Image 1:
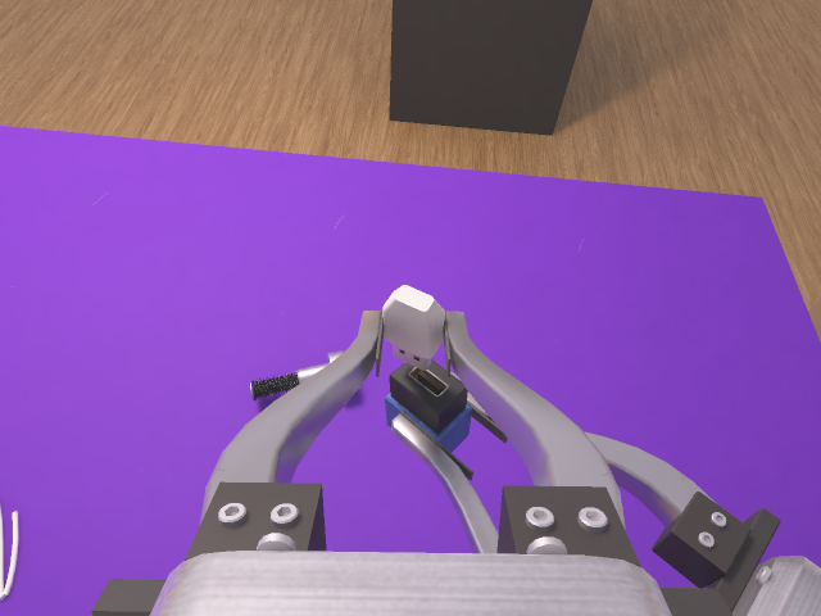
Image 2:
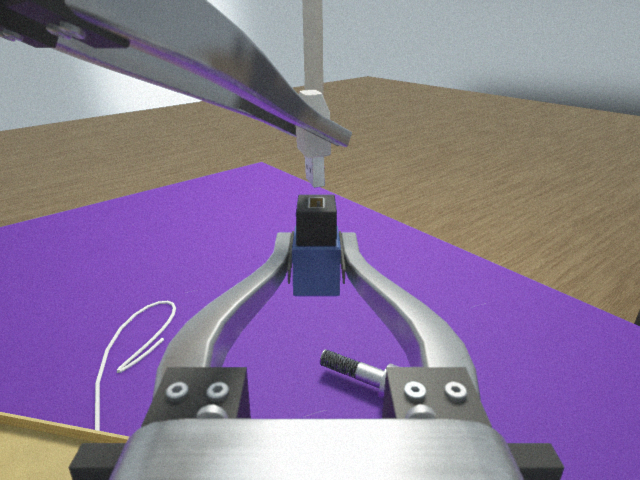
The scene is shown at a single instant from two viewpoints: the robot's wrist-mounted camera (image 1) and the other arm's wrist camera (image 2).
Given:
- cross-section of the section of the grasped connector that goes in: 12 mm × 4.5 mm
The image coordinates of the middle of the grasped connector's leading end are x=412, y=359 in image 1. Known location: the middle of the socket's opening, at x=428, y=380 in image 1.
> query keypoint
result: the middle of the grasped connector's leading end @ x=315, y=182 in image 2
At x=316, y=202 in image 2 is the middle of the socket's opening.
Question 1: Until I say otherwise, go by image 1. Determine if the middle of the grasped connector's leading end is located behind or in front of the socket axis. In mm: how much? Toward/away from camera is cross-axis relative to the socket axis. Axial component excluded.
behind, 4.3 mm
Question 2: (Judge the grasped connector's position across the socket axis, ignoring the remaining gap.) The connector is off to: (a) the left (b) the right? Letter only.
a
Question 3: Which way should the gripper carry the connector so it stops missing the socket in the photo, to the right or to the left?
It should carry it to the right.
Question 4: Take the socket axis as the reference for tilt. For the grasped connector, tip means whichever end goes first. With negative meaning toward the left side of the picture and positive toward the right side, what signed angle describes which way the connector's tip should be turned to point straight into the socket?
+2°
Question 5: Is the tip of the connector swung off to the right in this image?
No.
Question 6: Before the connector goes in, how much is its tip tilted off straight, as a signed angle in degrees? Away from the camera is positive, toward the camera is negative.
+5°
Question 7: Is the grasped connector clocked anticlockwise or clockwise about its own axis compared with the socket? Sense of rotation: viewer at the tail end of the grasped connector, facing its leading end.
anticlockwise
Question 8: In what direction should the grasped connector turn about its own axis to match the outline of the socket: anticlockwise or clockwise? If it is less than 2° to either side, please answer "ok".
clockwise
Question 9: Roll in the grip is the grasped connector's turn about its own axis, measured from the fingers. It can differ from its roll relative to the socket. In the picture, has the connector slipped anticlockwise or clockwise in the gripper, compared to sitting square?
clockwise
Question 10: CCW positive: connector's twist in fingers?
-28°
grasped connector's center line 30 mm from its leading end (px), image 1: x=414, y=304
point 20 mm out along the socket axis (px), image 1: x=429, y=343
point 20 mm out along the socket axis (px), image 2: x=316, y=148
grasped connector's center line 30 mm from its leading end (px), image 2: x=311, y=101
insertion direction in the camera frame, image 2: [0.00, 0.93, 0.37]
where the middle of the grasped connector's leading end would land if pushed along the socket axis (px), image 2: x=315, y=197
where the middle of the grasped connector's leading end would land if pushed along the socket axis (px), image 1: x=412, y=369
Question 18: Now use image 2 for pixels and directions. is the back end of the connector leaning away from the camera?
no
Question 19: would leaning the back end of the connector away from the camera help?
yes
